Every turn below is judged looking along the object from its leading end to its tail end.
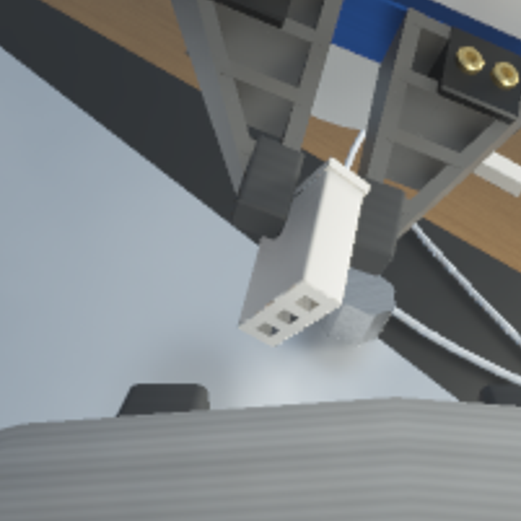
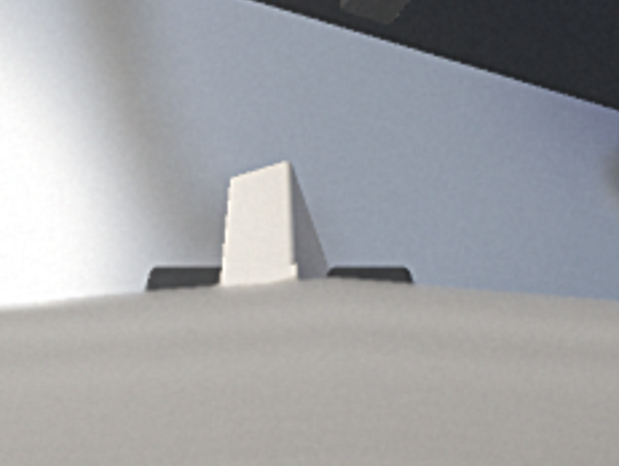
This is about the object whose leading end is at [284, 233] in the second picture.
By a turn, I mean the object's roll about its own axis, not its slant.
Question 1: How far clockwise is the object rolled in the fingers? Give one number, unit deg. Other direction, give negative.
19.0
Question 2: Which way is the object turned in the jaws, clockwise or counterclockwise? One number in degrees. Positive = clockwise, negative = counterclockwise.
19.0
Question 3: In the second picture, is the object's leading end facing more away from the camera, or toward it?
away
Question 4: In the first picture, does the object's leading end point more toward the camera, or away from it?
toward
